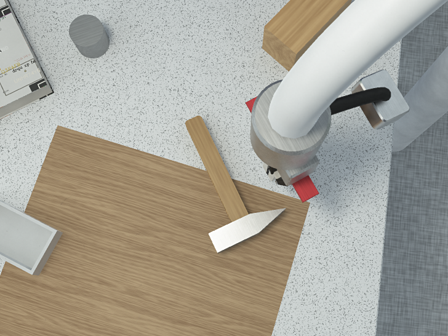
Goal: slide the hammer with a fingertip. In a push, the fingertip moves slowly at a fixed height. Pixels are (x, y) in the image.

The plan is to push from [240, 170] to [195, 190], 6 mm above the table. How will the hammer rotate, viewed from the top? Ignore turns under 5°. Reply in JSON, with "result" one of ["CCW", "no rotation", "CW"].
{"result": "CCW"}

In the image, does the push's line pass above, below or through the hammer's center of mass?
Above it

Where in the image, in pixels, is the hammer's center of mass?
[240, 224]
